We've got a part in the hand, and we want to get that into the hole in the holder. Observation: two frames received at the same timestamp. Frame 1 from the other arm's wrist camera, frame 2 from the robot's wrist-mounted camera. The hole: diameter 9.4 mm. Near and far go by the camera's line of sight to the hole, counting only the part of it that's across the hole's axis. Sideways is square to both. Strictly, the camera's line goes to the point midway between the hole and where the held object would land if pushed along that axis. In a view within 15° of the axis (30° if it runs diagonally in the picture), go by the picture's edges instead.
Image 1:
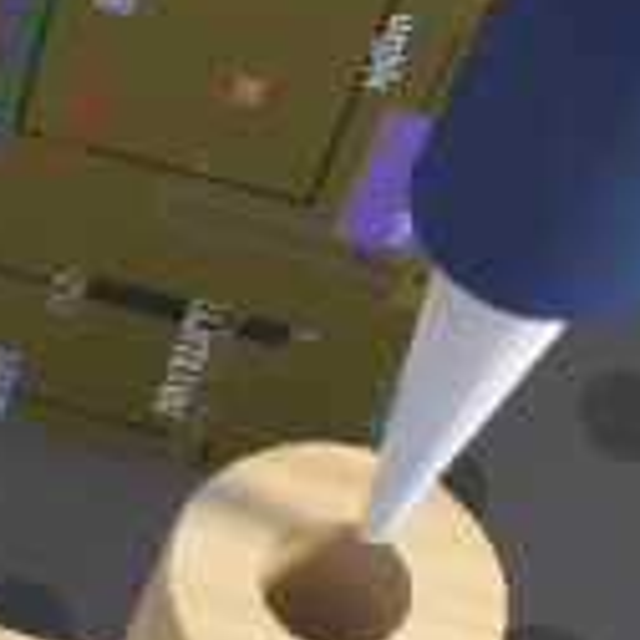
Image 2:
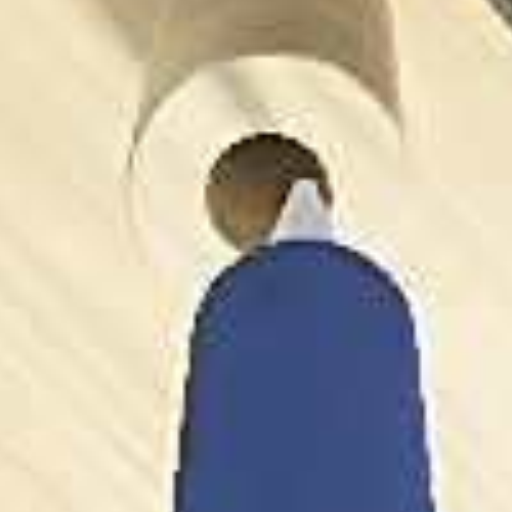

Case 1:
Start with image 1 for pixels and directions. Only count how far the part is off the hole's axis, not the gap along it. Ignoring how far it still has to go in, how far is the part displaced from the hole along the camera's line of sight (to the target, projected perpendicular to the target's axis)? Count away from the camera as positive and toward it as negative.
+2.9 mm

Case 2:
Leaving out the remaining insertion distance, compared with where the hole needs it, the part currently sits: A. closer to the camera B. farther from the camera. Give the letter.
B
